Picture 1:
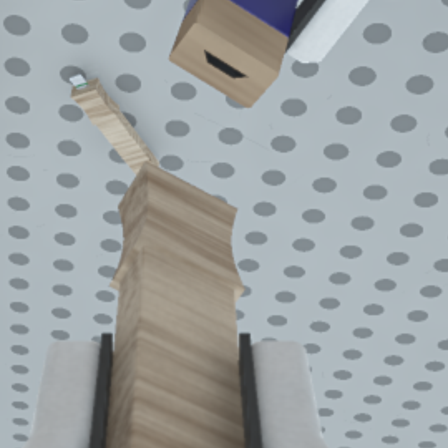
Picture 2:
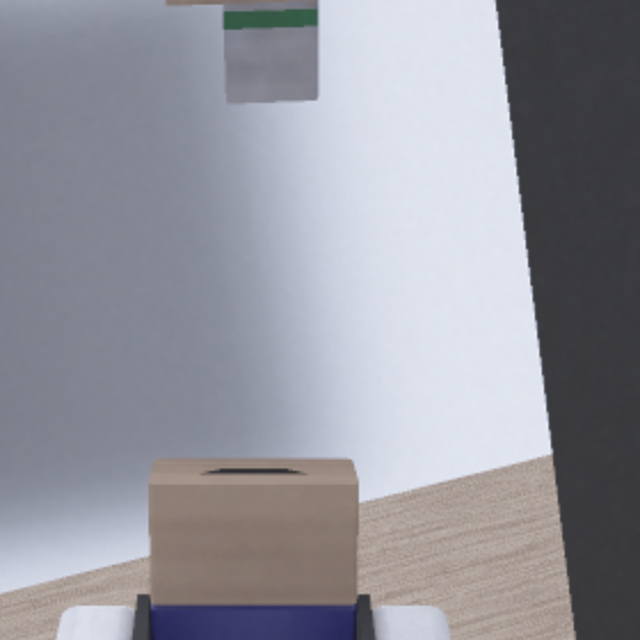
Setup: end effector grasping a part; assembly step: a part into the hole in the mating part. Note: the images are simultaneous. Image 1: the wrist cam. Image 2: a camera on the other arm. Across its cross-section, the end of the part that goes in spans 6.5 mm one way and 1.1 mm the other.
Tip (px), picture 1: [177, 181]
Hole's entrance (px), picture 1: [223, 66]
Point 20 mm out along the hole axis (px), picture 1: [196, 152]
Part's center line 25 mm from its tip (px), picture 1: [177, 270]
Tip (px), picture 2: [271, 99]
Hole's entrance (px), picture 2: [253, 471]
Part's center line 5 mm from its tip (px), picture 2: [270, 29]
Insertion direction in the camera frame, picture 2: [0.00, 0.96, 0.27]
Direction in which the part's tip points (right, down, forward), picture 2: [0.02, 0.80, 0.61]
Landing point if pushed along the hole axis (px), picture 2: [270, 471]
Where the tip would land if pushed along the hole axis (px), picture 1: [216, 62]
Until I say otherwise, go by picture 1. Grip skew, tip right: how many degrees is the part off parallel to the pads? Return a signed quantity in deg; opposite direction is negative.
0
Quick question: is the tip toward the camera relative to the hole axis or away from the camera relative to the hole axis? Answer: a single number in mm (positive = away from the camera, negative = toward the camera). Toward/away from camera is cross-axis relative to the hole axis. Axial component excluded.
-0.3
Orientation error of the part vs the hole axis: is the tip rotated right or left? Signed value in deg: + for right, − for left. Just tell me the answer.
-8
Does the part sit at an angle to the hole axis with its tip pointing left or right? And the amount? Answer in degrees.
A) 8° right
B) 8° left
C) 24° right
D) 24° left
B
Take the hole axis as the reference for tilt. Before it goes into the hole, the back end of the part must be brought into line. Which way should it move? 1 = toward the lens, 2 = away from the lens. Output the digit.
2
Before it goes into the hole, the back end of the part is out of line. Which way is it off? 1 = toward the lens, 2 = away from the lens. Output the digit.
1
